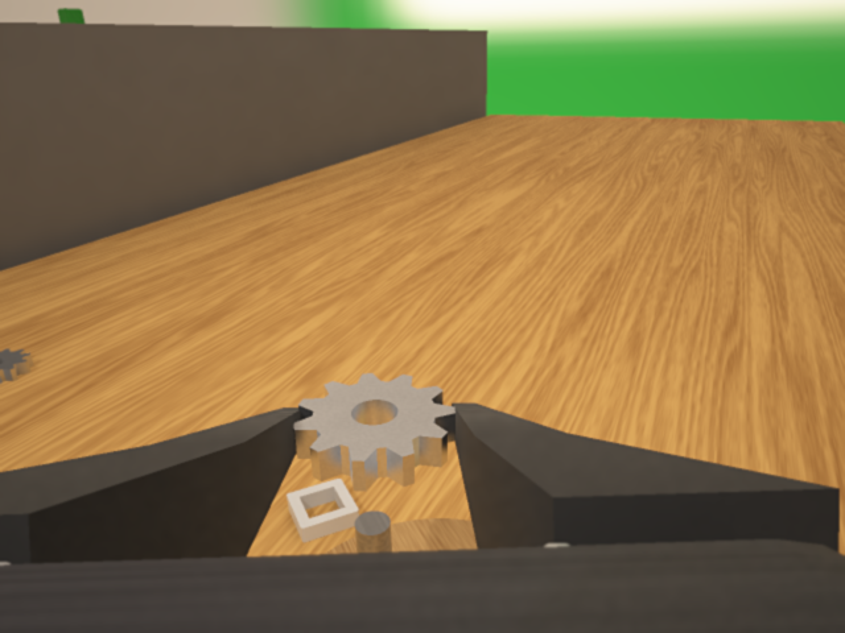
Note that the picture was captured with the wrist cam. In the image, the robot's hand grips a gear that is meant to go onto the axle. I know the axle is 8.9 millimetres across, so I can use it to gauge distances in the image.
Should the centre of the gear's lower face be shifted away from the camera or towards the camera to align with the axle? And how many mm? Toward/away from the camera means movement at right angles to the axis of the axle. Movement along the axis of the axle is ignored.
Away, 0.6 mm
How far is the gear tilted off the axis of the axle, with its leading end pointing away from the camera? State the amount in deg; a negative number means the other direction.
+1.2
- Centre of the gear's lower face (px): (376, 439)
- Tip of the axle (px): (372, 522)
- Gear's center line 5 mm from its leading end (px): (375, 421)
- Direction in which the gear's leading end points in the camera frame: [0.01, 0.91, 0.41]
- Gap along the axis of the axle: 24.3 mm
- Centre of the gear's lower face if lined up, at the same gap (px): (366, 439)
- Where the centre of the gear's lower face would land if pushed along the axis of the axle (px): (381, 523)
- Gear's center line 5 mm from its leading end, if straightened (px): (374, 421)
